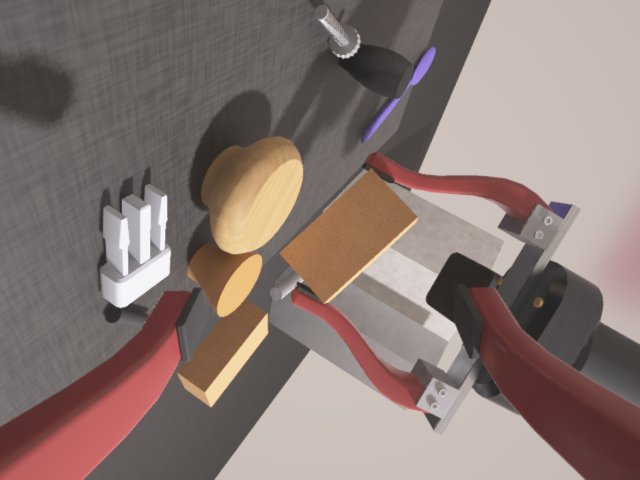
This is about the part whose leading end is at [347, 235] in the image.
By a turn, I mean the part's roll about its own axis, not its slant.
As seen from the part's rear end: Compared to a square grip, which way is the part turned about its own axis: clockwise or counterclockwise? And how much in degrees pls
17 degrees counterclockwise
